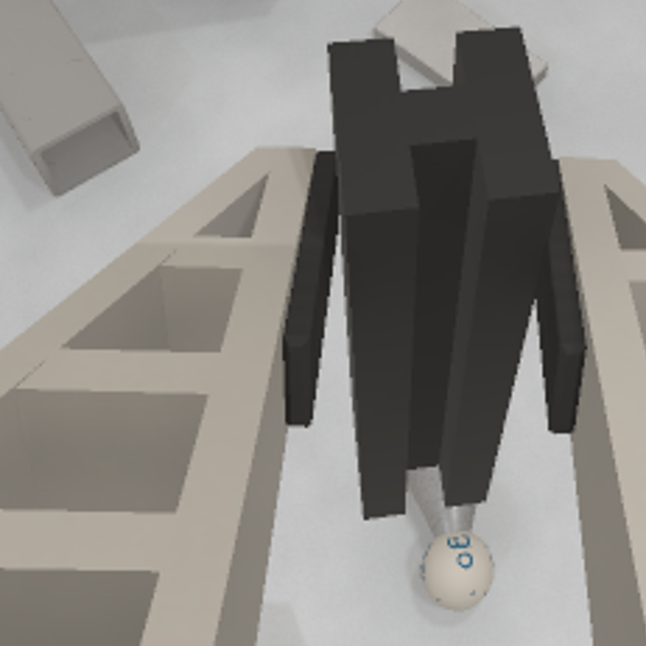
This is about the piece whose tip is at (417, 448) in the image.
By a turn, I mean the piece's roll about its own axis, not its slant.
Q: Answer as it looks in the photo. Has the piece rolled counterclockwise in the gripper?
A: Yes
